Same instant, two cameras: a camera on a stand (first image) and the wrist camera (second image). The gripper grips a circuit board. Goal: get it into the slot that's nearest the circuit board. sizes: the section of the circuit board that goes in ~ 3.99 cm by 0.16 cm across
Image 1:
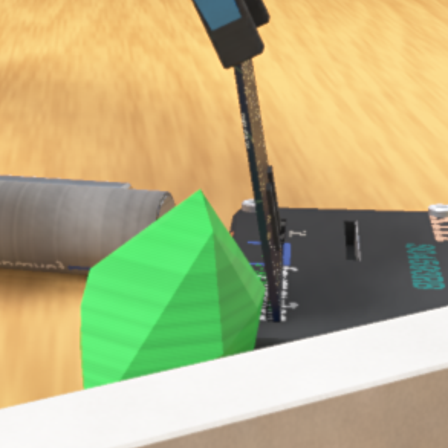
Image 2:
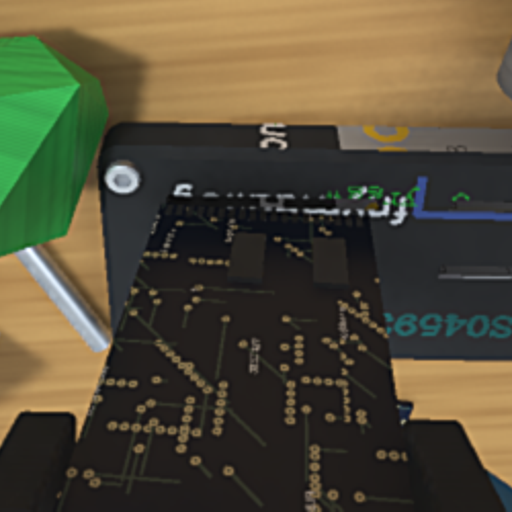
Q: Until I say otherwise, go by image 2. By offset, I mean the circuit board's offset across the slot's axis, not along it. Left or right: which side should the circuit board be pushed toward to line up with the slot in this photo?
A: right
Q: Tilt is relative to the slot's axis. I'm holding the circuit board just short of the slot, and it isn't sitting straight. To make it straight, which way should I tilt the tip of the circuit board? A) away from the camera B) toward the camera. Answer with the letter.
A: B
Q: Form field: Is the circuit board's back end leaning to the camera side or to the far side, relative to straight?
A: The back end leans 10° to the camera side.
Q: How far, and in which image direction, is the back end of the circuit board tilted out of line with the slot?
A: 3° to the left
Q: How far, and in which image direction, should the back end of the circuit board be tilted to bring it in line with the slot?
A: 3° to the right
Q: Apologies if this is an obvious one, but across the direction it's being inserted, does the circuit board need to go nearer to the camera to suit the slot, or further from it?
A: nearer
